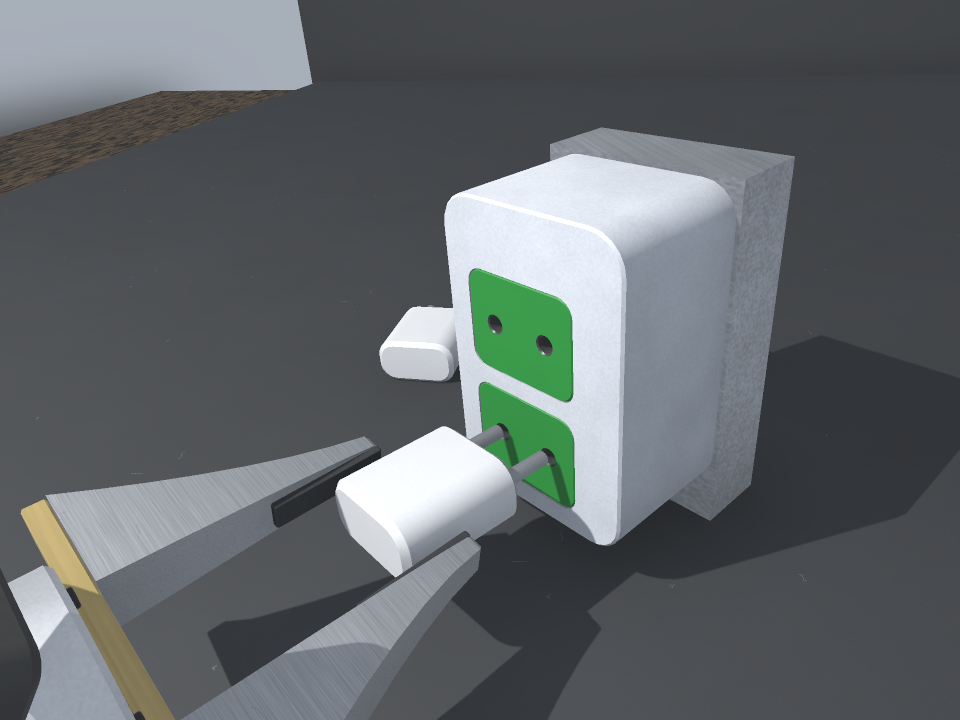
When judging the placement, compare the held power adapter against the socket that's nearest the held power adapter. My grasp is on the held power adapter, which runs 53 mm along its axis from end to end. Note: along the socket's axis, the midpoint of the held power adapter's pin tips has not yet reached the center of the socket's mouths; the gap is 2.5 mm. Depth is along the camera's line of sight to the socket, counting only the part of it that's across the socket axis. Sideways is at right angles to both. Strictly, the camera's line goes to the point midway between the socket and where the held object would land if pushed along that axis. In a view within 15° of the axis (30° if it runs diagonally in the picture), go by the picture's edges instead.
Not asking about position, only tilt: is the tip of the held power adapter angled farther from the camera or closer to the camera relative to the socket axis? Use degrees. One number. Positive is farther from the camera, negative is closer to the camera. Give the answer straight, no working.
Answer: -1
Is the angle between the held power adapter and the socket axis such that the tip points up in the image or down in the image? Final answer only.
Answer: Down
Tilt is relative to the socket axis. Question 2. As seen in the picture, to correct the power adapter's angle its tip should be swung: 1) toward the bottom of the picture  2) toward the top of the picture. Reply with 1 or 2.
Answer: 2
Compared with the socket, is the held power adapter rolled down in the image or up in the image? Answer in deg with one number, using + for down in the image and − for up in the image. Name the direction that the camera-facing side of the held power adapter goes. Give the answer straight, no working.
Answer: -1
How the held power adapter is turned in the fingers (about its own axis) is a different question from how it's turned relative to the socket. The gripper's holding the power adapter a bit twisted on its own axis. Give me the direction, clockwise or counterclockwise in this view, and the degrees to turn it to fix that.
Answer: Clockwise, 14°
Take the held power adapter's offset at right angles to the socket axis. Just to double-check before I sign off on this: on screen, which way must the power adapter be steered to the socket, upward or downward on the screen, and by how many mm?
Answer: Downward, 0.8 mm
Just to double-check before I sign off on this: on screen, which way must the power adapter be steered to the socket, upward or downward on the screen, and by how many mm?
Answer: Downward, 0.8 mm
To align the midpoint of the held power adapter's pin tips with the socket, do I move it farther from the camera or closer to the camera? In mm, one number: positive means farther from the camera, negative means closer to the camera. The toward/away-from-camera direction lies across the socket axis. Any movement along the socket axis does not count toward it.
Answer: +2.3
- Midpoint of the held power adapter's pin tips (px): (521, 443)
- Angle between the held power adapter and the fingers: 2 deg
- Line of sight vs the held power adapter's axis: 58 deg
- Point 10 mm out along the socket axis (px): (500, 459)
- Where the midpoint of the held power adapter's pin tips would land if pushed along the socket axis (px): (527, 439)
